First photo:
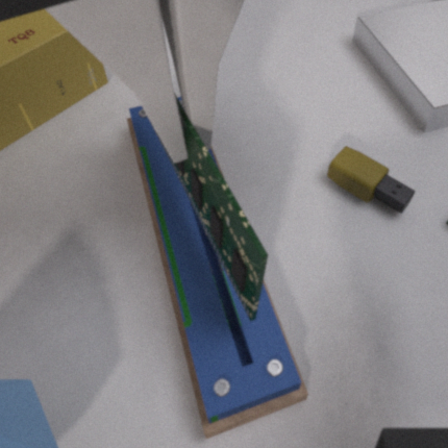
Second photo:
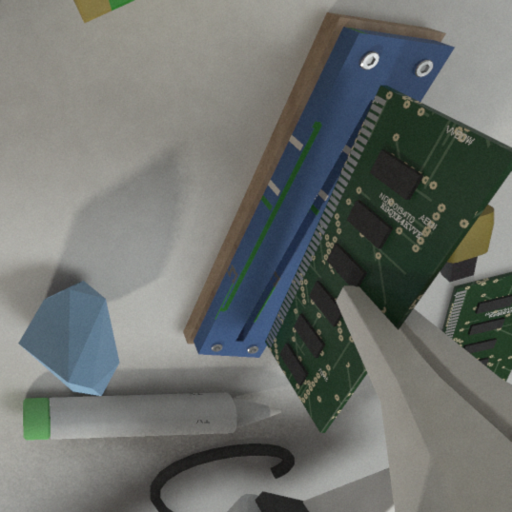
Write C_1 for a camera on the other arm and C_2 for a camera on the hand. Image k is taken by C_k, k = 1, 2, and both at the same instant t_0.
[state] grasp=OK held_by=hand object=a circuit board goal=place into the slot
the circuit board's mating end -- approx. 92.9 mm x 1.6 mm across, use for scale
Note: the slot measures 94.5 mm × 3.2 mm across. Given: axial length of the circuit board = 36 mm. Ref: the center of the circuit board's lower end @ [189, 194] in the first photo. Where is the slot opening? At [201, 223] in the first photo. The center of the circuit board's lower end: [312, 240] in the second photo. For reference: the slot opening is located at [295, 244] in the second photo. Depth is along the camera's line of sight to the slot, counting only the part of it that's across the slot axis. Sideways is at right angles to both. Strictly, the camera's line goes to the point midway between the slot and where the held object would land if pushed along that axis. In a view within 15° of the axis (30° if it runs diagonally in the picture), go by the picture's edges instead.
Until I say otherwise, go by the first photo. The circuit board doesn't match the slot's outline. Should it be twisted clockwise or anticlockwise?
clockwise

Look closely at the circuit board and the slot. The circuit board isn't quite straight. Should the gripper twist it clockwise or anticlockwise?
clockwise

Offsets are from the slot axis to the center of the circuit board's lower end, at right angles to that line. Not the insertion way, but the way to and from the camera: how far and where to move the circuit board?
6.9 mm closer to the camera

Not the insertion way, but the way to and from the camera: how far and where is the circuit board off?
6.9 mm too far from the camera

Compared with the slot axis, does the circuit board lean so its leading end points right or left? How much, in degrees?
left, 3.8 degrees

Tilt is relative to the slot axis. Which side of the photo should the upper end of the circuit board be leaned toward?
The left.

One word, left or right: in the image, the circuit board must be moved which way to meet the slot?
right
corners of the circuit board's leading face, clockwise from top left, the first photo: [143, 108], [147, 107], [251, 312], [246, 314]
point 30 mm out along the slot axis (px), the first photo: [193, 167]
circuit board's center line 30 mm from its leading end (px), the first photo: [185, 131]
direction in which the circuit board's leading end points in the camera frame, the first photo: [-0.07, 0.66, 0.75]
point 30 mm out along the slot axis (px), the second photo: [346, 309]
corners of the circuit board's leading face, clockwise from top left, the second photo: [375, 94], [381, 94], [270, 336], [266, 337]
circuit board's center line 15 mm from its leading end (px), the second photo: [342, 272]
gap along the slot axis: 0.0078 m
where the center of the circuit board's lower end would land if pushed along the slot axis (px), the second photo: [300, 225]
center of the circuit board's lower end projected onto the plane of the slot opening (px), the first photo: [191, 207]

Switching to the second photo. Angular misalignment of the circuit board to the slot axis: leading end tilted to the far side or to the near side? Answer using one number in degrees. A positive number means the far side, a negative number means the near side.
-3.3

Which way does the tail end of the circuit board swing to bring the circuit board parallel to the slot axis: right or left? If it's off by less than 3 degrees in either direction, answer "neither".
neither
